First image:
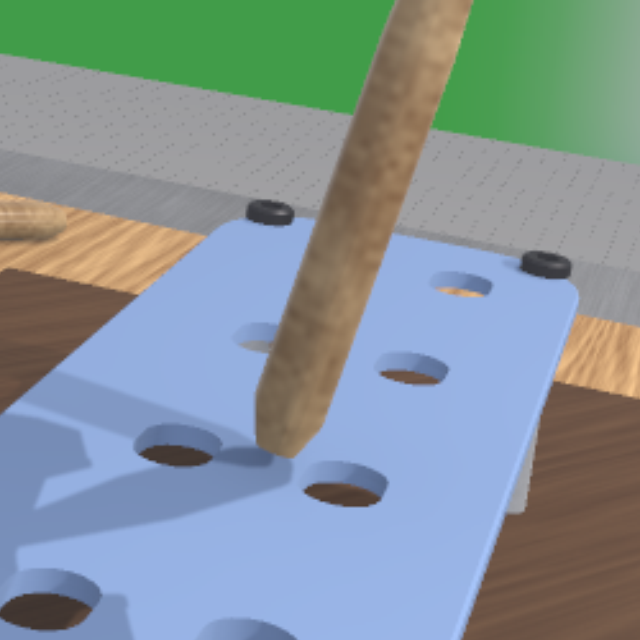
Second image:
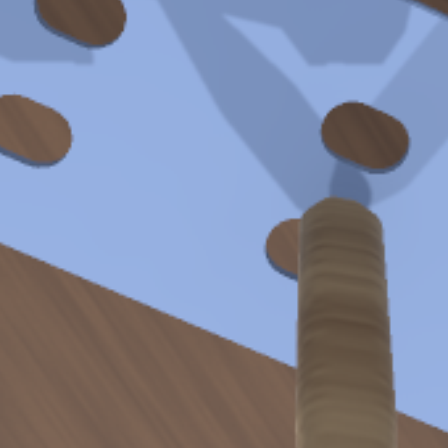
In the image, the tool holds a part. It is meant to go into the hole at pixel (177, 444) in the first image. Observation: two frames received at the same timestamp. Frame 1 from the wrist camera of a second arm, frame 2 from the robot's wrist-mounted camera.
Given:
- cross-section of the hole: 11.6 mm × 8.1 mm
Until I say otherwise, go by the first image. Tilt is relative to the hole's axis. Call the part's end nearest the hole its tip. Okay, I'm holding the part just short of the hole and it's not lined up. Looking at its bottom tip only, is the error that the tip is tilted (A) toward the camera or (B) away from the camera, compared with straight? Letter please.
A
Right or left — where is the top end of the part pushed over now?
It is pushed over to the right.
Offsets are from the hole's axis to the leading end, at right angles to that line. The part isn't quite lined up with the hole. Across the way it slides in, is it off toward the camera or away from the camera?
toward
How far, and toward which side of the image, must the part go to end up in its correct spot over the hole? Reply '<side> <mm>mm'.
left 9.6mm
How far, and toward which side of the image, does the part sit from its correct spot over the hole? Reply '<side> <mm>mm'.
right 9.6mm
